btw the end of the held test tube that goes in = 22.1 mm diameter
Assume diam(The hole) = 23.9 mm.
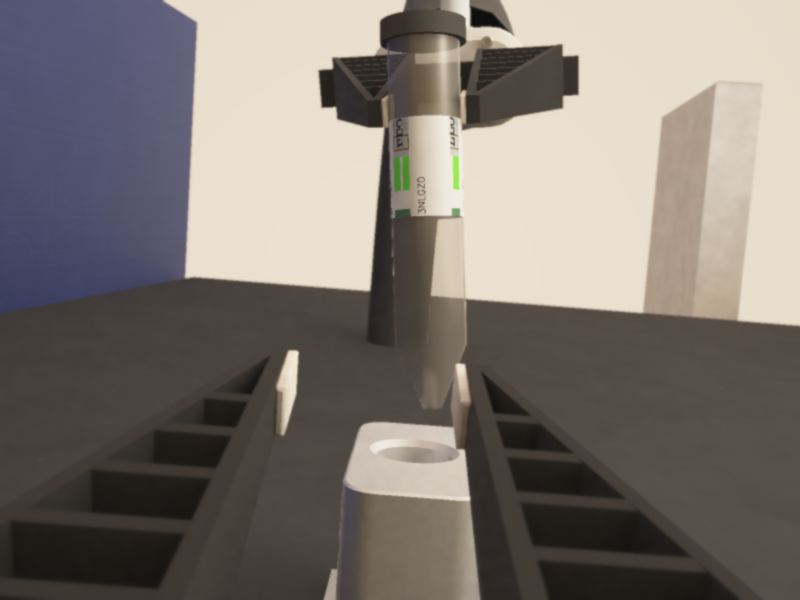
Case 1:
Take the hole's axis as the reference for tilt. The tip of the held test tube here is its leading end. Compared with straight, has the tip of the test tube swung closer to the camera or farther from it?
closer
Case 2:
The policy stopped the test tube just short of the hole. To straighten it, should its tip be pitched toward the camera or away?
Its tip should be pitched away from the camera.
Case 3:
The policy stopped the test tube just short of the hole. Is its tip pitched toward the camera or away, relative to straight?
Its tip is pitched toward the camera.
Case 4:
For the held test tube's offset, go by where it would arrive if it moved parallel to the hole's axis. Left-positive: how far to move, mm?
4.5 mm
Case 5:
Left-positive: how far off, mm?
-4.5 mm
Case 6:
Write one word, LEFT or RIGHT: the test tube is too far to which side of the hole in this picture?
RIGHT
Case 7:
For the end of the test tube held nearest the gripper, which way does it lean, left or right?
left
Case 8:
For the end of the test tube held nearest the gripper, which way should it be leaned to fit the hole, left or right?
right
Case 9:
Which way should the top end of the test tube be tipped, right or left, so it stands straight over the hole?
It should be tipped right.
